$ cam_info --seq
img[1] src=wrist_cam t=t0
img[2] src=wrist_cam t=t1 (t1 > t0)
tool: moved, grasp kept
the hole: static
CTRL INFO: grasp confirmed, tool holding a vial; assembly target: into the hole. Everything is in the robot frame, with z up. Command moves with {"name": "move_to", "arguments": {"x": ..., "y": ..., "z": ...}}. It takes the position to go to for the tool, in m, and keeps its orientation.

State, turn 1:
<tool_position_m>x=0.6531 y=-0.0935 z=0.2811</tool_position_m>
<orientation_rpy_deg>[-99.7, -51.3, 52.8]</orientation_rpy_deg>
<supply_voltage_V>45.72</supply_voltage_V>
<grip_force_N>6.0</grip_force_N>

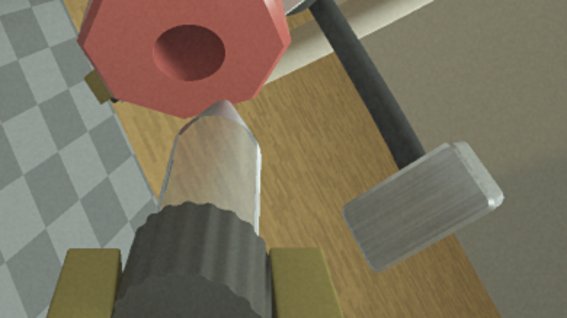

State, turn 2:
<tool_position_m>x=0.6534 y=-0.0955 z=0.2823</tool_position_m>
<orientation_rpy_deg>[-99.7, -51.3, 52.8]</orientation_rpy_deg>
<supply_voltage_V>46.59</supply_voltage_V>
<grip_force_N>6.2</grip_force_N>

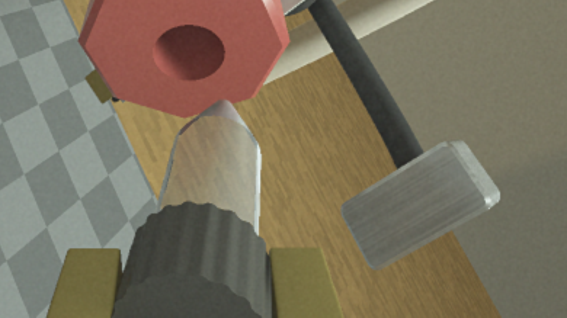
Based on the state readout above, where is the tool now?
x=0.6534 y=-0.0955 z=0.2823

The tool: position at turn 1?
x=0.6531 y=-0.0935 z=0.2811

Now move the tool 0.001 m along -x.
{"name": "move_to", "arguments": {"x": 0.6524, "y": -0.0955, "z": 0.2823}}

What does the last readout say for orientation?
[-99.7, -51.3, 52.8]
